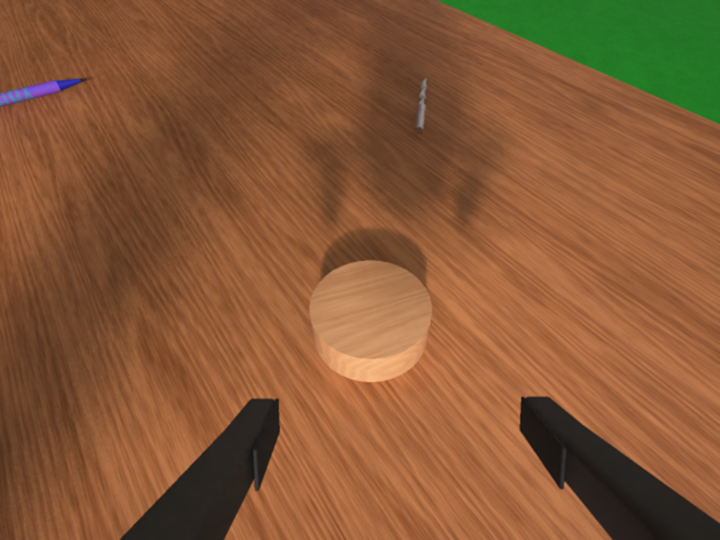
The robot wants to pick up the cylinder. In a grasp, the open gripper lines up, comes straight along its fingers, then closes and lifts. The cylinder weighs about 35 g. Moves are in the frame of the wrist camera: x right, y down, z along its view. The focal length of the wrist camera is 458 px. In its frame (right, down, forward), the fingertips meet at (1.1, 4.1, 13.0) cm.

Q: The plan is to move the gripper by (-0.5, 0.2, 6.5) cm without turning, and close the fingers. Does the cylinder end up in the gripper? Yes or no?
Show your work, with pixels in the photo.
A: Open fingertips: (294, 371) and (454, 370)
Their height above the table: 2.5 cm
Way in: clear.
Between the pads: nothing. They close 0.9 cm short of it.
Answer: No

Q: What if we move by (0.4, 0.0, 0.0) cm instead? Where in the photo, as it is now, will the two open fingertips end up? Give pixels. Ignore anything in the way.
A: (293, 415) and (534, 413)

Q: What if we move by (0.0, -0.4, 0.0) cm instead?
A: (279, 400) and (519, 398)
